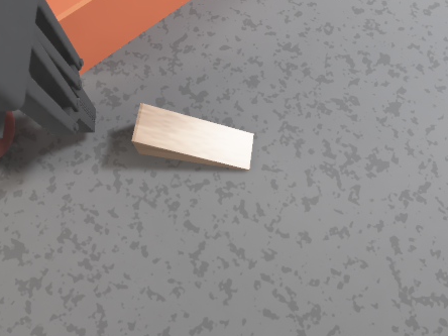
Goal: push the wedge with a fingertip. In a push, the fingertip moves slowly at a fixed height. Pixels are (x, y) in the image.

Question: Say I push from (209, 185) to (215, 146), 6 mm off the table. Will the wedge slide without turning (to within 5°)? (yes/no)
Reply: no
